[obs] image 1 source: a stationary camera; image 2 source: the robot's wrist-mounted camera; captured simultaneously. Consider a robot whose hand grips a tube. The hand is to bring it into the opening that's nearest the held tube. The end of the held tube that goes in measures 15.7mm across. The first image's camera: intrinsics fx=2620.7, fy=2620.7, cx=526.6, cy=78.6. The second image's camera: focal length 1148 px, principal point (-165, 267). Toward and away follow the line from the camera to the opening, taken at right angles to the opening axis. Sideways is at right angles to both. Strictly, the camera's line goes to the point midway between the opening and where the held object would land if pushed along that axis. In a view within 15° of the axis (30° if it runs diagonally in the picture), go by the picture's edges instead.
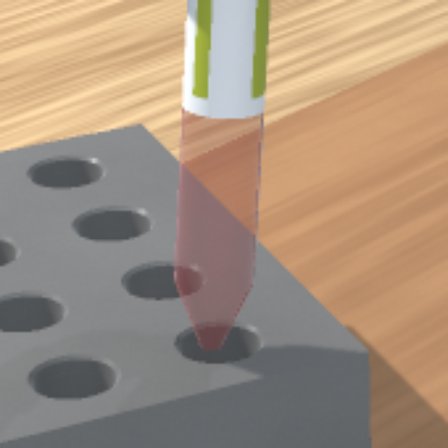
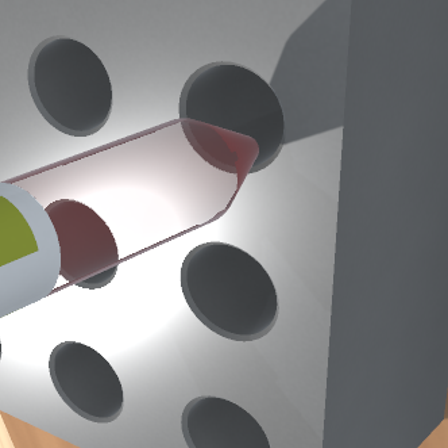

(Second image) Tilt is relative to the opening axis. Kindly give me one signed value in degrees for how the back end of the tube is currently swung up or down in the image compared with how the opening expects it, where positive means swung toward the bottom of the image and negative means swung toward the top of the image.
-7°
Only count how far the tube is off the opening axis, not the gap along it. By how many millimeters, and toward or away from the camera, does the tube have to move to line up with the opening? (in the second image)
0.7 mm away from the camera.
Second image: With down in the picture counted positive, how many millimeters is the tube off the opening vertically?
5.1 mm
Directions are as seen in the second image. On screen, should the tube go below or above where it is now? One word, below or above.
above
